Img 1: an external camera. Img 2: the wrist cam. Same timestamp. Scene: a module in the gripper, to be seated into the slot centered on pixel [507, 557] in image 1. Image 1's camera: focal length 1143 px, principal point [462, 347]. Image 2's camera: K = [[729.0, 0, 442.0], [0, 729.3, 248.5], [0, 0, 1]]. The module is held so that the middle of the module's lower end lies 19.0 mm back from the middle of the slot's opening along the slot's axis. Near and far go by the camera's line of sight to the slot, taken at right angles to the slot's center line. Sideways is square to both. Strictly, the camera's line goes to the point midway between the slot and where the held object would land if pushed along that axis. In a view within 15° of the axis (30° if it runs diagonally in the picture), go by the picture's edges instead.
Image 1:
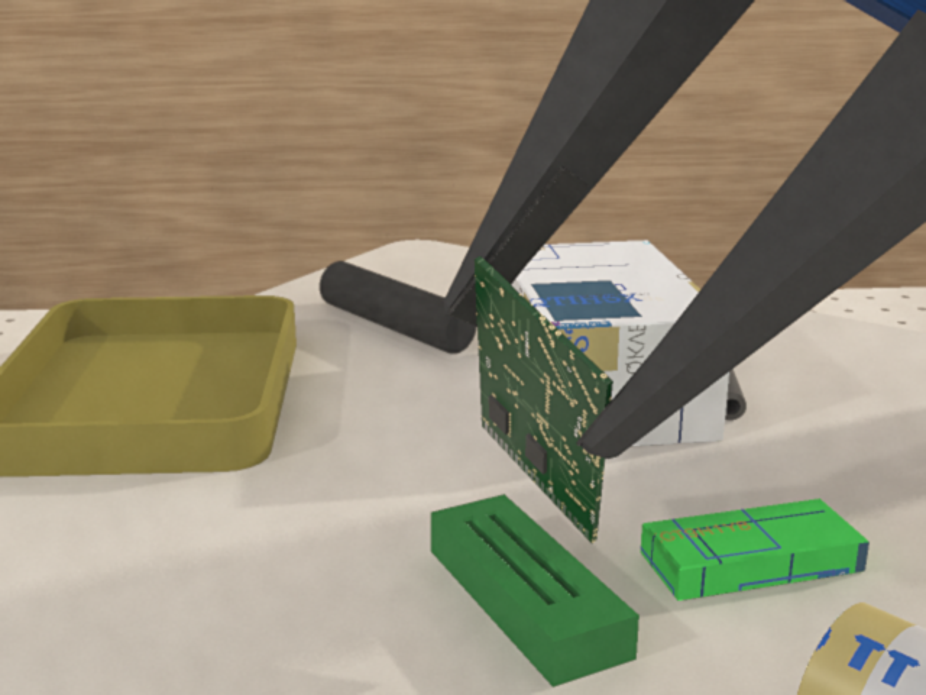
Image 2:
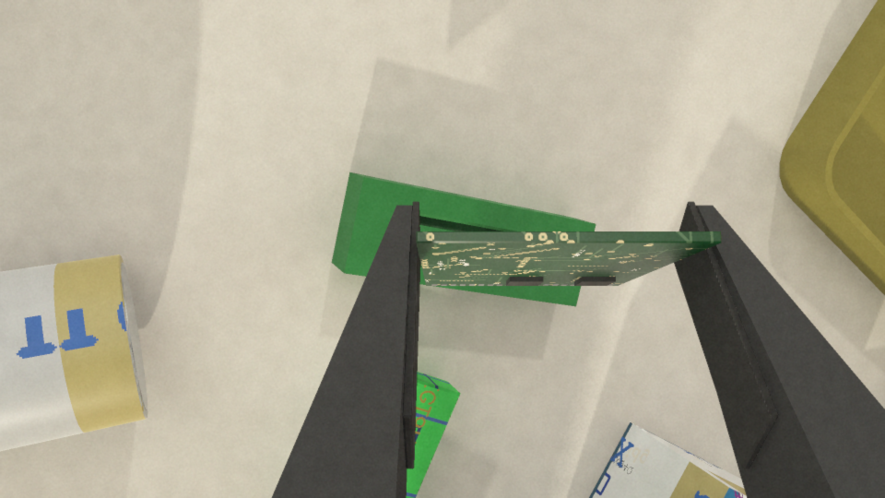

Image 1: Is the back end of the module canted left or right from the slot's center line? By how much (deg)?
1 degree left
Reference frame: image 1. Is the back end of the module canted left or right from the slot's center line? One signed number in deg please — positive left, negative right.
1
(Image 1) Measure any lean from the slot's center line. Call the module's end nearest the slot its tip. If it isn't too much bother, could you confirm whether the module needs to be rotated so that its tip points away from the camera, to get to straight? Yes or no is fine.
No
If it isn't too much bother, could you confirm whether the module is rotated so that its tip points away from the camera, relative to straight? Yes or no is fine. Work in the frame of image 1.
Yes
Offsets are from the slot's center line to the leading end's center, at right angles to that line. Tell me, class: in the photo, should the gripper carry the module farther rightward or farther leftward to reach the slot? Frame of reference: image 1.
It should carry it farther leftward.
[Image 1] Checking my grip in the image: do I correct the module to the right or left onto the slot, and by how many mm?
Left, 6.7 mm
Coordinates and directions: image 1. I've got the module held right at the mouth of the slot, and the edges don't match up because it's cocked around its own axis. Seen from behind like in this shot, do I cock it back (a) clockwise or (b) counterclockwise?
a
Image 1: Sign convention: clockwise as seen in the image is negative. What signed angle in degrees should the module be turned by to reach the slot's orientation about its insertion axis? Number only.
-9
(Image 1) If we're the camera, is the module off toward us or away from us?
away from us
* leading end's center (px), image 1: [537, 481]
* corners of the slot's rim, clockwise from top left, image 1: [464, 519], [471, 517], [556, 601], [548, 603]
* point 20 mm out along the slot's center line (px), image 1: [508, 484]
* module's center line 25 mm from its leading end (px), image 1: [538, 420]
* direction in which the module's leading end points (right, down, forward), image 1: [0.04, 0.63, 0.77]
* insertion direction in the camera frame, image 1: [0.00, 0.93, 0.36]
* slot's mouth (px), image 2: [491, 233]
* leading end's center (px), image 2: [521, 282]
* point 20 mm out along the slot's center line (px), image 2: [532, 249]
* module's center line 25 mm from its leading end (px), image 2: [536, 268]
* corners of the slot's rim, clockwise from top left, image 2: [412, 214], [566, 243], [564, 251], [410, 223]
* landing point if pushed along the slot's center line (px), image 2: [484, 264]
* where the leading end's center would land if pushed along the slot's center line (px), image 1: [535, 550]
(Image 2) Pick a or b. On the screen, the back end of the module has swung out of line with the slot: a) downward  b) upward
b
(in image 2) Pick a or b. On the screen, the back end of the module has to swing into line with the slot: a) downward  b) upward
a
